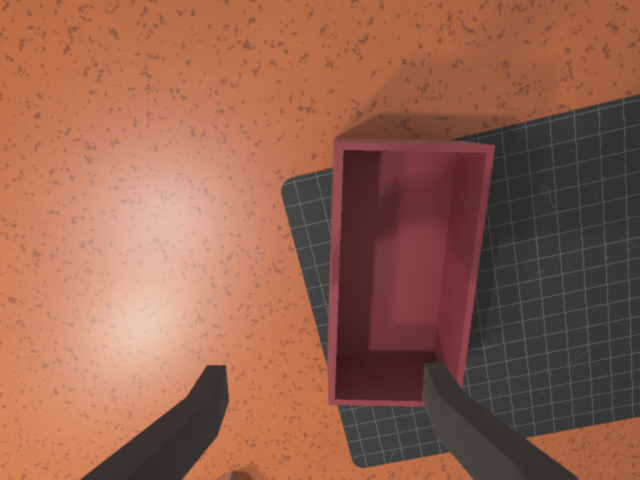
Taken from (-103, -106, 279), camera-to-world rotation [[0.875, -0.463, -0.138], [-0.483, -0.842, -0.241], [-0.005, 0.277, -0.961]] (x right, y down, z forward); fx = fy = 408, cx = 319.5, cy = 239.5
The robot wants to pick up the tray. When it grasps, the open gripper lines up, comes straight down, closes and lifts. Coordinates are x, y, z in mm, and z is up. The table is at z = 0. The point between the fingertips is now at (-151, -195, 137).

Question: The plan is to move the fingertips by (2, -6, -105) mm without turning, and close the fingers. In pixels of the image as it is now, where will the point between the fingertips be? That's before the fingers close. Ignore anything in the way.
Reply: (331, 289)

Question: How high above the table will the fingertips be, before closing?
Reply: 32 mm

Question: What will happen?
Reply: It's held firmly, and lifts cleanly.

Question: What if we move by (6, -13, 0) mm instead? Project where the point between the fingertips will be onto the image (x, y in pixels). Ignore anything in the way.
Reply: (353, 400)

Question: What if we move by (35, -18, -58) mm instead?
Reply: (397, 315)
